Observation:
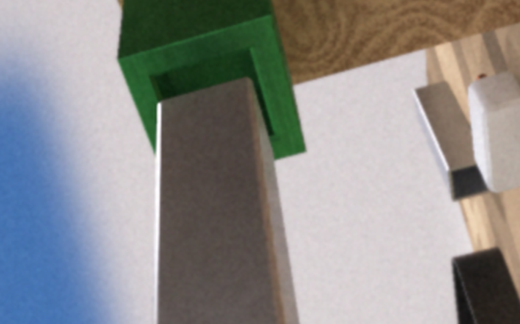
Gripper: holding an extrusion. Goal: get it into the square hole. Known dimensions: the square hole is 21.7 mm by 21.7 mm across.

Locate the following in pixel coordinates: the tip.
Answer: [217, 131]

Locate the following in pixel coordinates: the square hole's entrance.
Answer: [216, 108]

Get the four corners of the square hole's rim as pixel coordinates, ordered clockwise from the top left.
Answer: [154, 78], [250, 51], [274, 137], [185, 161]

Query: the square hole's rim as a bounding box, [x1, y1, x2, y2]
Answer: [154, 51, 274, 161]

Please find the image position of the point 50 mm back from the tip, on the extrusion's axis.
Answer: [227, 280]

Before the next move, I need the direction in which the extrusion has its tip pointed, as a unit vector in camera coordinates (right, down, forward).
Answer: [-0.06, -0.68, 0.73]

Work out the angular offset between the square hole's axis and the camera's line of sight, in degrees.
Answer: 28.0°

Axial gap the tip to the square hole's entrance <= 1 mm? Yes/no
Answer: No

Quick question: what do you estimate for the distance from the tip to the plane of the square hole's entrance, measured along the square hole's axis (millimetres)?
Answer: 14 mm

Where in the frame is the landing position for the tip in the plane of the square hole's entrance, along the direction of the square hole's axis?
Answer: [214, 99]

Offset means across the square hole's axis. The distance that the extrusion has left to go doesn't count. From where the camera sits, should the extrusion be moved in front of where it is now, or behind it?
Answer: behind

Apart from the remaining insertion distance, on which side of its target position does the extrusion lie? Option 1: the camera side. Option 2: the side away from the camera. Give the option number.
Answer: 1

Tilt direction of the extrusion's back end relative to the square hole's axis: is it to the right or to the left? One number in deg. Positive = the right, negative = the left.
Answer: 0.0

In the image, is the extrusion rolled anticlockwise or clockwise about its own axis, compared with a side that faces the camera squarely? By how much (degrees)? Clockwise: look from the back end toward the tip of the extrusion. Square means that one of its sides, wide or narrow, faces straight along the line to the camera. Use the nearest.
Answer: Anticlockwise, 13.0°
